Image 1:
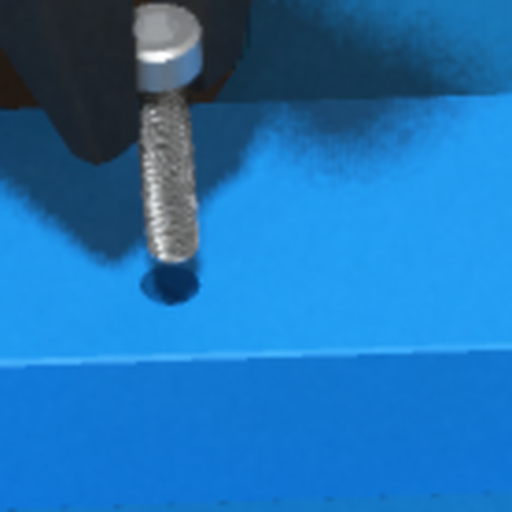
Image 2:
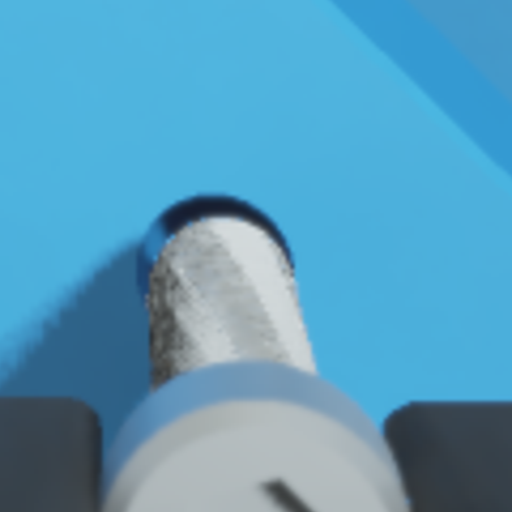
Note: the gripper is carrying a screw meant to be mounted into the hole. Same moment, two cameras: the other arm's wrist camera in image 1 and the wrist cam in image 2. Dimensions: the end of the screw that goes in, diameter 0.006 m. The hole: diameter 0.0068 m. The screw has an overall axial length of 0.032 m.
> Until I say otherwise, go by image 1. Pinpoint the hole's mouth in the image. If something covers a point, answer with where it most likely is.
(170,284)
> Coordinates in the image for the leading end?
(173,245)
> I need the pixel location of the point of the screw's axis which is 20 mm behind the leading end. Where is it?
(162,111)
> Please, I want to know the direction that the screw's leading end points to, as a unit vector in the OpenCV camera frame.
[0.08, 0.82, 0.57]
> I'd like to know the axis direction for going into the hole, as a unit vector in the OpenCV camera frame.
[0.01, 0.86, 0.50]
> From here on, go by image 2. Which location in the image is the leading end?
(221,288)
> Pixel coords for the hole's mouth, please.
(214,273)
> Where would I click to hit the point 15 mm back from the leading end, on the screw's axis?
(235,398)
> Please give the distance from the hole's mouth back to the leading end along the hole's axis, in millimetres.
6.9
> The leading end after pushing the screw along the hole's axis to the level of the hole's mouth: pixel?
(231,247)
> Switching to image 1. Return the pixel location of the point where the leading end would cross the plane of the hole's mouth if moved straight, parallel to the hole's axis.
(173,292)
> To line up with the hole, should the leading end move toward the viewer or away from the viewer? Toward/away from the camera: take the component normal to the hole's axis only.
Away
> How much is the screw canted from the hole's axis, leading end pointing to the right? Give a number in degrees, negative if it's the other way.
4
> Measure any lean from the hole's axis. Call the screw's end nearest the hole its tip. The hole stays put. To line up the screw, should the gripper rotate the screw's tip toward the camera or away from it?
Rotate the tip 4° toward the camera.
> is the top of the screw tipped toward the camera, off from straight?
yes
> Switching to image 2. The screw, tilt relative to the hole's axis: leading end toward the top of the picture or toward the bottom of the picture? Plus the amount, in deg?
0 degrees
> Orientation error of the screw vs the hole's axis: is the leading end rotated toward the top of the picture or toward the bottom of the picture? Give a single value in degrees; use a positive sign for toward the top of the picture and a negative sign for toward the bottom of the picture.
0
